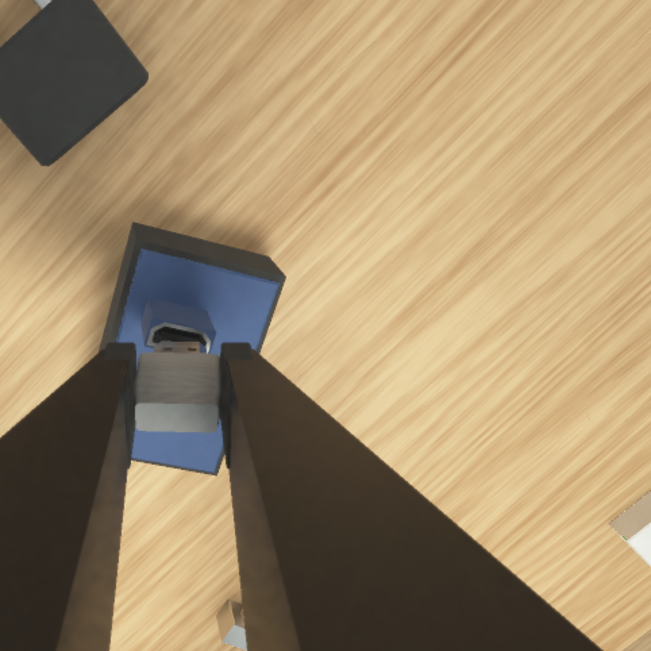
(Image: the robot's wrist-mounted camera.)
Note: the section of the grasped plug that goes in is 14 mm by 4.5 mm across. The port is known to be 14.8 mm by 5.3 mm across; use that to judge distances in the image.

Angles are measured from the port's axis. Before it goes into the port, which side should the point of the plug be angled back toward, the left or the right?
It should be angled back toward the left.

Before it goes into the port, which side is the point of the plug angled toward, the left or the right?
It's angled toward the right.

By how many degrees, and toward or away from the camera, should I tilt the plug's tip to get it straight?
4 degrees, away from the camera.

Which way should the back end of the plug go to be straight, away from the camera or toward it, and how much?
Toward the camera, 4 degrees.

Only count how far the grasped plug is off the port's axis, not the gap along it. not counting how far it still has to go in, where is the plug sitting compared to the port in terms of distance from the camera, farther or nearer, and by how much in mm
farther, 1 mm

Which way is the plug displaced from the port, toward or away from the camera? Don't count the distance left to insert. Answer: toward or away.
away

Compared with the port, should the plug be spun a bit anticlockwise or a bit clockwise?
clockwise

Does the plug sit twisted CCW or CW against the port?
It sits twisted 16° CCW.
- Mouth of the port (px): [180, 339]
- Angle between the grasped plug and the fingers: 8 deg
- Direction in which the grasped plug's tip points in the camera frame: [0.03, -0.46, 0.89]
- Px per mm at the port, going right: 3.7
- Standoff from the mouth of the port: 3 mm
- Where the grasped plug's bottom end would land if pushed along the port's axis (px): [179, 343]
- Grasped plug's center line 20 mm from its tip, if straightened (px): [189, 382]
